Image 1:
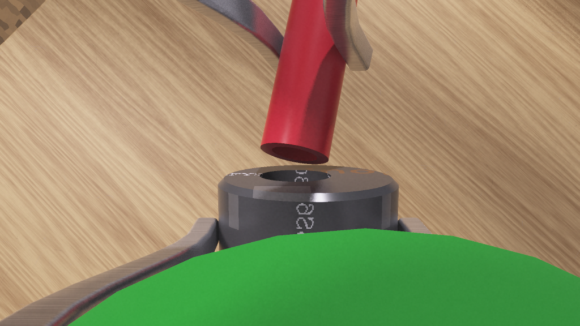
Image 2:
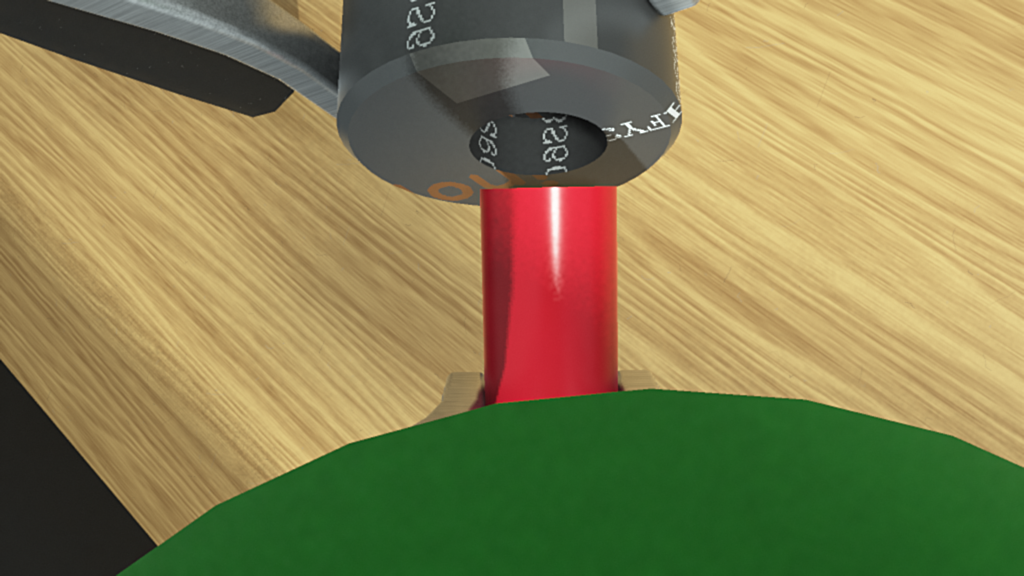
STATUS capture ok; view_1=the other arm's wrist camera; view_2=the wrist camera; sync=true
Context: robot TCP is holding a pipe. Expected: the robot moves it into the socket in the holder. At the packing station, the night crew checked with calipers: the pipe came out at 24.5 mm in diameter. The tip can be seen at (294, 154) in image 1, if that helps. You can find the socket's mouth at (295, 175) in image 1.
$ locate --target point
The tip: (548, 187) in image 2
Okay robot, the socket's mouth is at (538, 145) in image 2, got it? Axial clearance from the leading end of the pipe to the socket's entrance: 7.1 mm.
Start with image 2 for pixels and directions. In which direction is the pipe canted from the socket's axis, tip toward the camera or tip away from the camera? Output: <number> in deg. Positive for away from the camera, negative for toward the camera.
-24
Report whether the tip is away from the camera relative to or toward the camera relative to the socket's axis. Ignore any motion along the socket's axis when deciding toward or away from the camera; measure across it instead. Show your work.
Image 2: tip at (548, 187), socket at (538, 145)
Image 1: tip at (294, 154), socket at (295, 175)
Let g be the gap along the axis, d the offset away from image 2's camera, and s the offset to the right in image 2
s ≈ 1.6 mm
In image 2 it looks 7.4 mm out along the axis: 0.89 g + 0.45 d = 7.4
In image 1 it looks -0.3 mm across the axis (right is positive): 0.44 d - 0.9 s = -0.3
Solving: g = 7.0 mm, d = 2.6 mm
So: Away
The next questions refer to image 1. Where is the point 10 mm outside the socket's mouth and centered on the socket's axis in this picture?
(295, 146)
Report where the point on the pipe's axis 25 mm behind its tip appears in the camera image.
(307, 88)
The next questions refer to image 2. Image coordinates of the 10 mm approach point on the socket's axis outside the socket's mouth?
(539, 197)
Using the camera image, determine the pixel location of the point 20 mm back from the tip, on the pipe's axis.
(549, 298)
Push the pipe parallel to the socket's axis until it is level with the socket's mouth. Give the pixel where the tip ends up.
(547, 151)
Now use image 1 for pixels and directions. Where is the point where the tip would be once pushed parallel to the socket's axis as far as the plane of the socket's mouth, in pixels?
(294, 174)
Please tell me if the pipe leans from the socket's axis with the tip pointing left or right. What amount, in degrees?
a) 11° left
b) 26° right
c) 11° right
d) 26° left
a
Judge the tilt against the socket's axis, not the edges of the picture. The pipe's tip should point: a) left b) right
b
